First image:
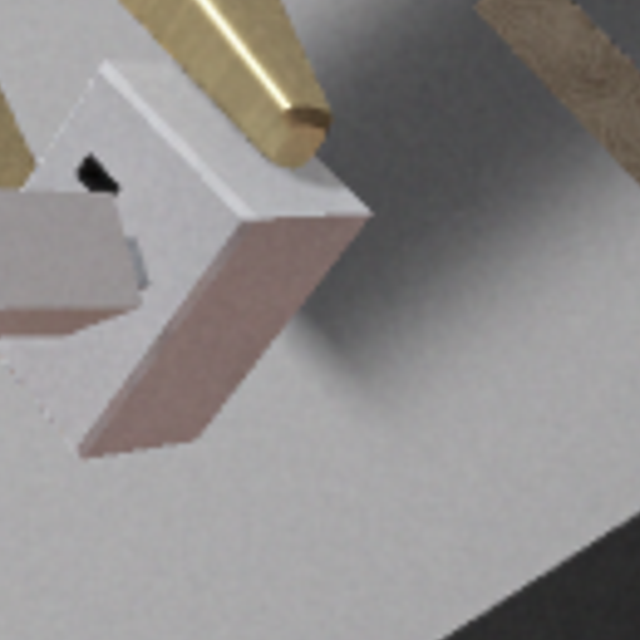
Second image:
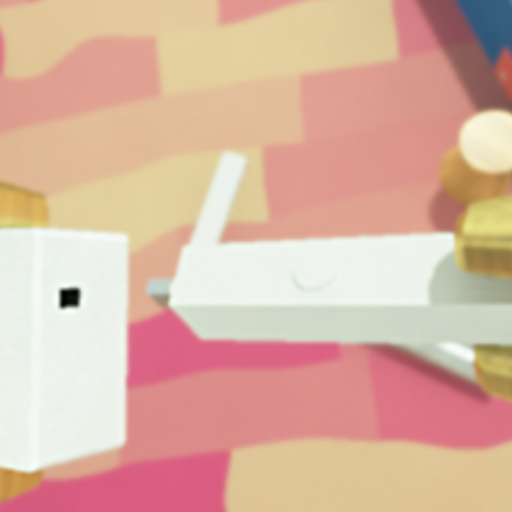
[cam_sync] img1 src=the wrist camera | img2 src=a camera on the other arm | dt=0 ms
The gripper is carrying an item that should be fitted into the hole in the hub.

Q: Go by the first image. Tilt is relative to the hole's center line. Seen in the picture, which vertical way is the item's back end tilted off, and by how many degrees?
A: Up, 3°

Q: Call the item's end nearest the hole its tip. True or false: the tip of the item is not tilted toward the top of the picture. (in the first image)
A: True

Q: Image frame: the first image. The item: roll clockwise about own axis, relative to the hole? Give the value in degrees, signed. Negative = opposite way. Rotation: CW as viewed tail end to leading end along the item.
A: +29

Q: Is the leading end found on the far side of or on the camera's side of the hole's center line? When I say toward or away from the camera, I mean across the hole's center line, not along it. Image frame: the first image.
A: Camera's side

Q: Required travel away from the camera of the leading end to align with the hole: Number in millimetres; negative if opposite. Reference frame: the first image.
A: +7.8

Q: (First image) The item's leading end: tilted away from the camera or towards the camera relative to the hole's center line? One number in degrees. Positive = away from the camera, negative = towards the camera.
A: +1

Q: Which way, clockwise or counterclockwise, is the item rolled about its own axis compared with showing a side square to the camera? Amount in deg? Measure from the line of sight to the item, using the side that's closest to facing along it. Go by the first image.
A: Can't tell exactly from this view: somewhere between 7° counterclockwise and 37° counterclockwise. I'd look again from closer, or from another side.
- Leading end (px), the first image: (134, 265)
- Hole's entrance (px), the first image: (97, 181)
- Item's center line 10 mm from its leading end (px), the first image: (46, 265)
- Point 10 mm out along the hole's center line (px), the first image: (13, 183)
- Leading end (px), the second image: (155, 293)
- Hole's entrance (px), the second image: (70, 297)
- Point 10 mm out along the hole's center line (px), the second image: (144, 301)
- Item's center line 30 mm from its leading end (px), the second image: (409, 290)
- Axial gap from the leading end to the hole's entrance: 5.4 mm
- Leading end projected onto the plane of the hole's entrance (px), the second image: (117, 292)
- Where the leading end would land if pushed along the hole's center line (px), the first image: (179, 262)

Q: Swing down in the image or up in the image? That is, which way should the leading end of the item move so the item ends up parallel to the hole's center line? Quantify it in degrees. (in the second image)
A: Up, 2°

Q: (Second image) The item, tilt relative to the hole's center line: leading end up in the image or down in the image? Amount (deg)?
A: Down, 2°
